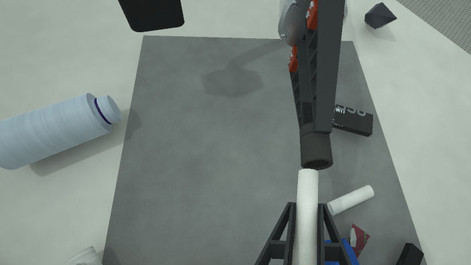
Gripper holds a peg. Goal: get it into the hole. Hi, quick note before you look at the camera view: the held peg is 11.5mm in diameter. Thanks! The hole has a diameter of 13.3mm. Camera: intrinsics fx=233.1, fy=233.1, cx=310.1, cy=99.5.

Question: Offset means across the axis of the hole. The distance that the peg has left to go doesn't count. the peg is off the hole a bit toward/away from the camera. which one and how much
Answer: away, 4.0 mm
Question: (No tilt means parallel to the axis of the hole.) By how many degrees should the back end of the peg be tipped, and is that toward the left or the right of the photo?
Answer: 6°, toward the right.
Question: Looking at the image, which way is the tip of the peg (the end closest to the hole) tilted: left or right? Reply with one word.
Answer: right
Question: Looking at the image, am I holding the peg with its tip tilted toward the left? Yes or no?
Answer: No
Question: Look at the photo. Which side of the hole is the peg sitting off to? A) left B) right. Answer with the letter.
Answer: A
